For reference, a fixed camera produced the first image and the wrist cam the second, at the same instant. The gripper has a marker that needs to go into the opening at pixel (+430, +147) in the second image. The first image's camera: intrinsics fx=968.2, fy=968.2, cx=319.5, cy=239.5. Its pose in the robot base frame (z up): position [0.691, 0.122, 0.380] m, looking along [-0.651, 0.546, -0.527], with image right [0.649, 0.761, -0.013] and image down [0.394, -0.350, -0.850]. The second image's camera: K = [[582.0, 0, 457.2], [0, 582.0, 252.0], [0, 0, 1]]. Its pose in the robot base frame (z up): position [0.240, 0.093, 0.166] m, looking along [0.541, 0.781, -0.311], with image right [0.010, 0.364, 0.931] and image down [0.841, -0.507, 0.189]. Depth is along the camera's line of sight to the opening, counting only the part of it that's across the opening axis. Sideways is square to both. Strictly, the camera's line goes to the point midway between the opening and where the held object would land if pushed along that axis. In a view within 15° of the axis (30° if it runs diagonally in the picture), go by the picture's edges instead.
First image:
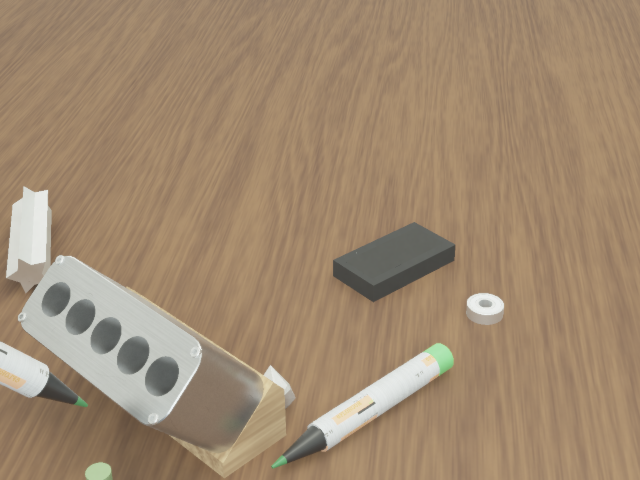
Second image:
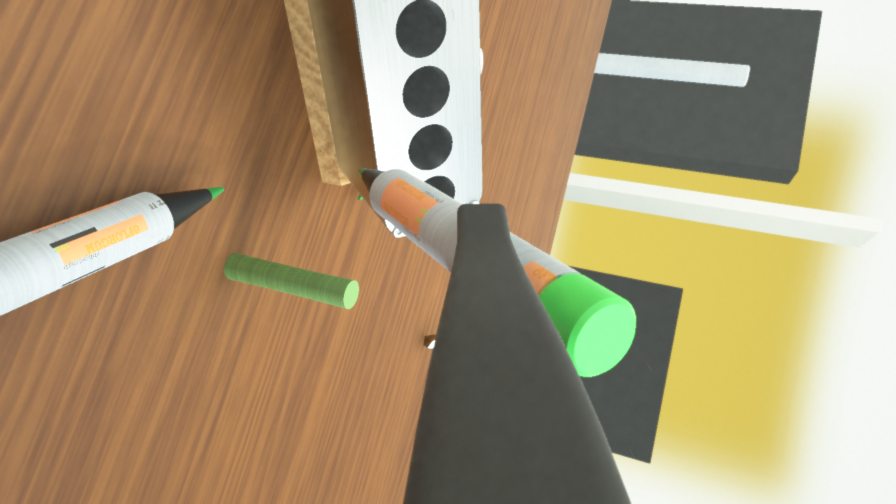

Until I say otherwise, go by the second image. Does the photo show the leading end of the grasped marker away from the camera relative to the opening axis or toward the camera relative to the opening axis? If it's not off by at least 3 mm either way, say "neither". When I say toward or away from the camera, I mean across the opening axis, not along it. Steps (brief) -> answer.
The second image: leading end at (360, 170), opening at (430, 147)
The first image: leading end at (86, 405), opening at (133, 355)
Let g be the gap along the axis, d the offset away from the second image's camera, and s the offset to the right in the second image
s ≈ -26.0 mm
In the second image it looks -14.7 mm out along the axis: 0.58 g + 0.81 d + 0.07 s = -14.7
In the first image it looks 8.7 mm out along the axis: 0.68 g - 0.65 d + 0.33 s = 8.7
Solving: g = 6.1 mm, d = -20.2 mm
Answer: toward
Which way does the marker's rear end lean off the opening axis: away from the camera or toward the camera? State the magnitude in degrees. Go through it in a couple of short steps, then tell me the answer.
Leading end at (360, 170)
50 mm back along its center line: (415, 208)
If it were straight, that would be at (416, 235)
The difference has a component of 18.0 px toward the camera
At about 2.45 px/mm, that's 18.0 / 2.45 = 7.3 mm
Its rear end leans asin(7.3 / 50) = 8° that way, so its leading end points away from the camera
Answer: toward, 8 degrees
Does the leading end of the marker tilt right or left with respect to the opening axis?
left
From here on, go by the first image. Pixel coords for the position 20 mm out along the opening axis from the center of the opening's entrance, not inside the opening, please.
(107, 342)
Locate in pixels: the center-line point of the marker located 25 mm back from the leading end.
(48, 386)
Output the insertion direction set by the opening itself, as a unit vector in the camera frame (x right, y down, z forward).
[0.46, 0.40, 0.79]
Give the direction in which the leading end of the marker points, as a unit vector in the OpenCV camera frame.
[0.58, 0.48, 0.66]
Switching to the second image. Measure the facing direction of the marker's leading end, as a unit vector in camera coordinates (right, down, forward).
[-0.48, -0.35, 0.81]
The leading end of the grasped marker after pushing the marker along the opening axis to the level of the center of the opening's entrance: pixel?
(354, 164)
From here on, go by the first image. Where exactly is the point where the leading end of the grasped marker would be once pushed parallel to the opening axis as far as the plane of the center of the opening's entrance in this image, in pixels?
(94, 408)
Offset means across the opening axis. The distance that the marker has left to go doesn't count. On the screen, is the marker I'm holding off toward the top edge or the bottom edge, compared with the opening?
bottom
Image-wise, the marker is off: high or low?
Low
